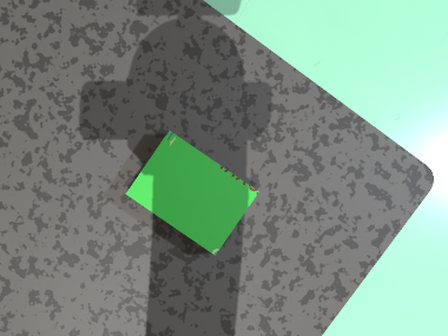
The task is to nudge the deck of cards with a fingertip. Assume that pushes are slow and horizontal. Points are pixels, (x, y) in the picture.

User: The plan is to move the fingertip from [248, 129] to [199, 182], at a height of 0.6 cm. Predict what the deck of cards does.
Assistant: It slides along with almost no turn.
